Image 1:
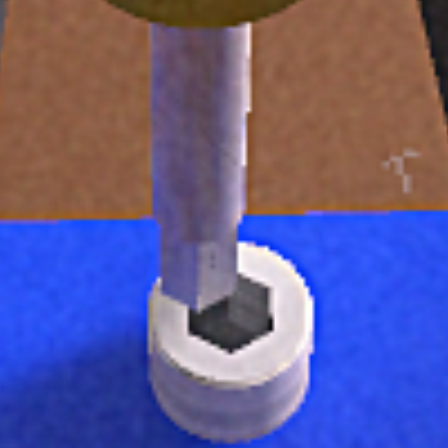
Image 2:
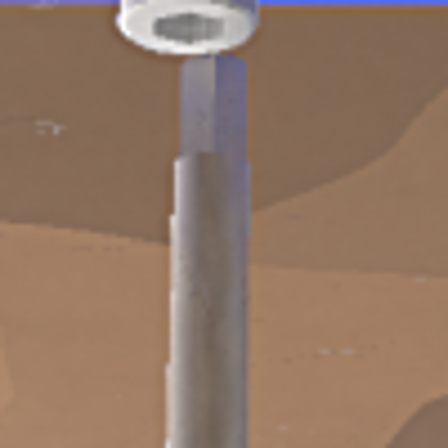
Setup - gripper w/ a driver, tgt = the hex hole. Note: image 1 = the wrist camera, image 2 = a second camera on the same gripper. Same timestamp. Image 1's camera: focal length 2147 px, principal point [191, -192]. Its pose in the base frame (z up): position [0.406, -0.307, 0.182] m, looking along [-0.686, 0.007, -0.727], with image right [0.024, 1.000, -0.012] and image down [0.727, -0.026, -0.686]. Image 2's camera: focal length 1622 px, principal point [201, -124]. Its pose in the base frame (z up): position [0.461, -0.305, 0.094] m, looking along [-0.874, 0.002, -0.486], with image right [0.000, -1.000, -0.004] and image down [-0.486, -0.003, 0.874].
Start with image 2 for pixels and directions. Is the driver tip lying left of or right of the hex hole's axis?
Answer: right
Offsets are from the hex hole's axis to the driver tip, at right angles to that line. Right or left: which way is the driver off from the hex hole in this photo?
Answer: It's off to the right.
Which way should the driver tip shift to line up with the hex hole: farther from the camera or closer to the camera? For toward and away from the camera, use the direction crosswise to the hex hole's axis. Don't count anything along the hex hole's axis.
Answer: closer
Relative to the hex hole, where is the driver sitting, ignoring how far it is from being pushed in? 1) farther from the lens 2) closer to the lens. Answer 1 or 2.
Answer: 1
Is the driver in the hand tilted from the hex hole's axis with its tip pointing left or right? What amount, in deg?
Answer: right, 1°
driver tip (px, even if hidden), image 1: [196, 275]
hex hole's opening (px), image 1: [229, 310]
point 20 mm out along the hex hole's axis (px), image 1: [229, 167]
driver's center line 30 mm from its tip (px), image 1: [199, 42]
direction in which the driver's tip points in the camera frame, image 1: [0.00, 0.69, 0.73]
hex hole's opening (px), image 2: [188, 28]
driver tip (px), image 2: [214, 64]
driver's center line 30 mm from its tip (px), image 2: [208, 388]
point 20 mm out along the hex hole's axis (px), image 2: [186, 234]
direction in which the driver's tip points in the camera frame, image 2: [0.02, -0.87, 0.49]
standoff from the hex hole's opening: 3 mm
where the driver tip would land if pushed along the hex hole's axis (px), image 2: [214, 34]
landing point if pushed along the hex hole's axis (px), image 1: [197, 295]
